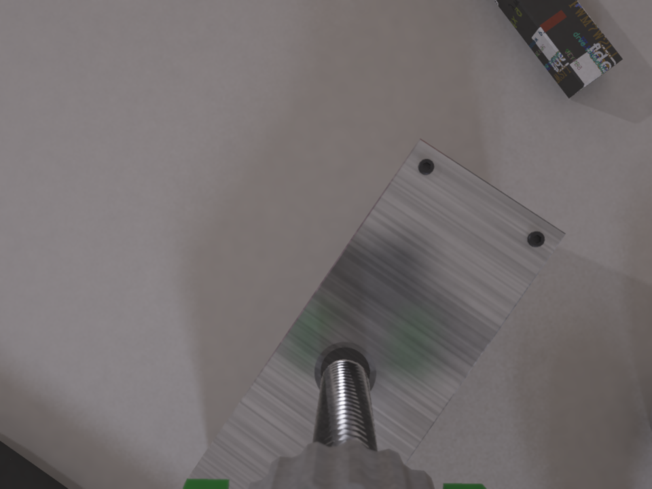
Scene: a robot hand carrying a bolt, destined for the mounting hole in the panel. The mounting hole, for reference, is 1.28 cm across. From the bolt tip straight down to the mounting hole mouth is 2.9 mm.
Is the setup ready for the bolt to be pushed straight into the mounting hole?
Not yet. Tilt the bolt's tail end 5° up in the image, pivoting on its tip. Move the bolt 0.14 cm up in the image. Then slide it straight in.
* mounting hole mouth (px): (345, 372)
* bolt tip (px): (345, 381)
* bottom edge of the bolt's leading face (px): (345, 403)
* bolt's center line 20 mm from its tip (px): (344, 413)
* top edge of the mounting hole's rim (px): (345, 347)
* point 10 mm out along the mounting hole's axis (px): (343, 382)
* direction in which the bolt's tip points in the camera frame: [0.05, -0.07, 1.00]
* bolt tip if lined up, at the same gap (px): (344, 375)
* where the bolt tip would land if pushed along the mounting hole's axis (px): (345, 378)
